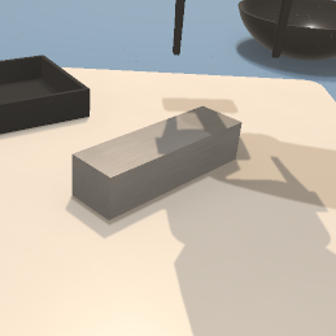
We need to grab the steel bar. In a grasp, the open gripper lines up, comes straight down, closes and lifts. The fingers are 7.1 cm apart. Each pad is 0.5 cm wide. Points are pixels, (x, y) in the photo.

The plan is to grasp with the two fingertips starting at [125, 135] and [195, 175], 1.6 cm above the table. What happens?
It's held firmly, and lifts cleanly.
